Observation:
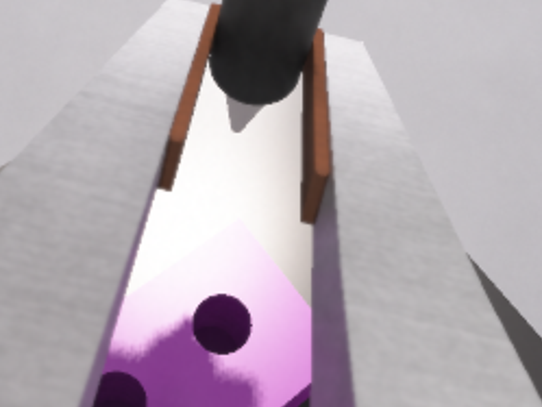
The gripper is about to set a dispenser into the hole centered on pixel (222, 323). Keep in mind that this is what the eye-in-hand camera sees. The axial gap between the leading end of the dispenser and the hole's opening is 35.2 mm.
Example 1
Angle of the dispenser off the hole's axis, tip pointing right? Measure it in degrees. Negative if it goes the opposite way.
0
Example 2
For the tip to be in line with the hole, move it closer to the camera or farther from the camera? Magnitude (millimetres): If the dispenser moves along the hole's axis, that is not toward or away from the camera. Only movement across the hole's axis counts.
closer, 14.2 mm
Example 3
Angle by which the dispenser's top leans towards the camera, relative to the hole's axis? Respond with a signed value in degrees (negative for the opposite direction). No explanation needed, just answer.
0
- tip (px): [236, 127]
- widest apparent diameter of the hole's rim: 61 px
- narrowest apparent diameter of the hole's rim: 59 px
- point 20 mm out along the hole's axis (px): [239, 277]
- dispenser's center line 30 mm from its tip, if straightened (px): [271, 6]
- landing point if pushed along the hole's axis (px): [207, 228]
